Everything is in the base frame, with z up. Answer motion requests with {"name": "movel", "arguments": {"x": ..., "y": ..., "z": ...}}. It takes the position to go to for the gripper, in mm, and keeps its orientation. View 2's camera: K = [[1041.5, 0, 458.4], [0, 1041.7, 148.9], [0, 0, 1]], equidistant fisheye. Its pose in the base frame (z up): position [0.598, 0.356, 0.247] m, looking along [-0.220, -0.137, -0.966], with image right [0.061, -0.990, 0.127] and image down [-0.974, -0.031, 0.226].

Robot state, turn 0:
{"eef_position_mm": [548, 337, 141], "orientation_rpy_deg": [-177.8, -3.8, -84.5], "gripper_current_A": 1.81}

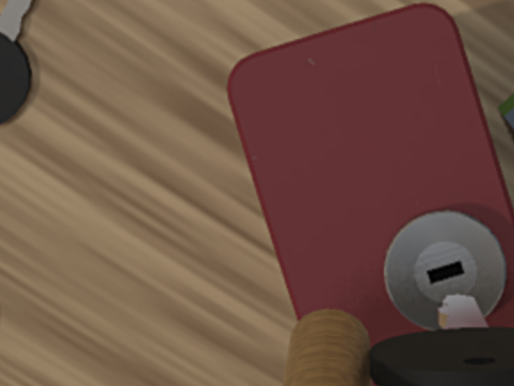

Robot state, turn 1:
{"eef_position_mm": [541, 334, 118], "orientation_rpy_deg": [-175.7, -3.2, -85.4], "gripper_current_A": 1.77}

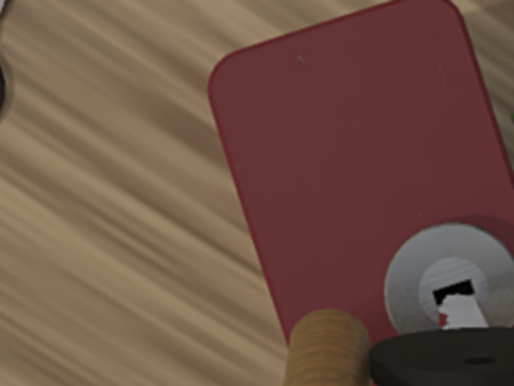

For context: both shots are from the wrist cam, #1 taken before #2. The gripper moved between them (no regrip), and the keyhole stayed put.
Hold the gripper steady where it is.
{"name": "movel", "arguments": {"x": 541, "y": 334, "z": 118}}

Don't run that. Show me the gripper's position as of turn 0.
[548, 337, 141]
